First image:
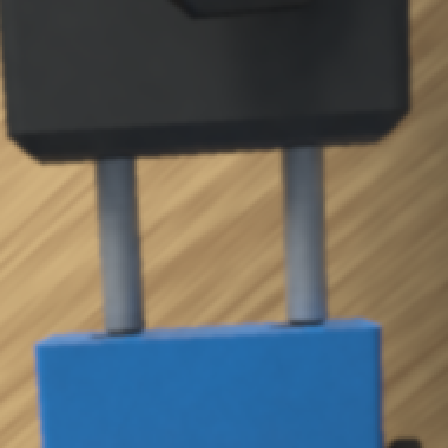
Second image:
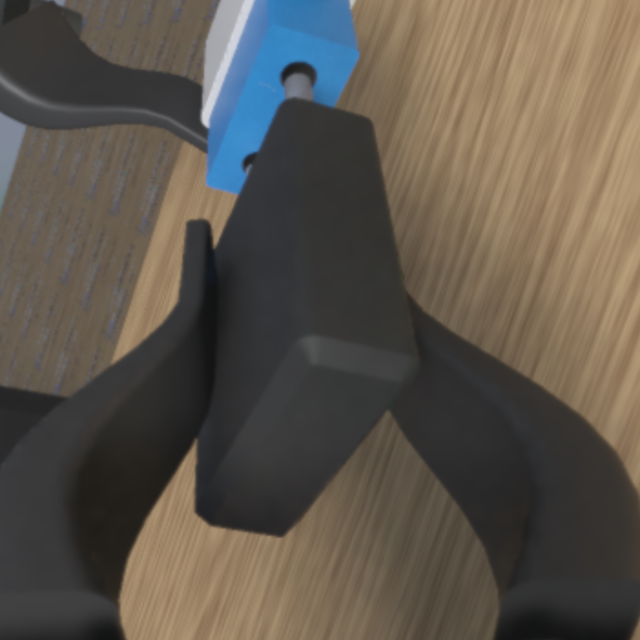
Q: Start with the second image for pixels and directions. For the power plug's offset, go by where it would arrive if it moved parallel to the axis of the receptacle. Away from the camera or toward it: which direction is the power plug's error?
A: Away from the camera.
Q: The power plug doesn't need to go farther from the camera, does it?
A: No, it doesn't.
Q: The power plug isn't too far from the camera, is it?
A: Yes, it is.
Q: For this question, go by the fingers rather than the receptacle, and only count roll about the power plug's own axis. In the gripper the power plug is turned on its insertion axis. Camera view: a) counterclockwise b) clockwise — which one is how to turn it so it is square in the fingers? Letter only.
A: a
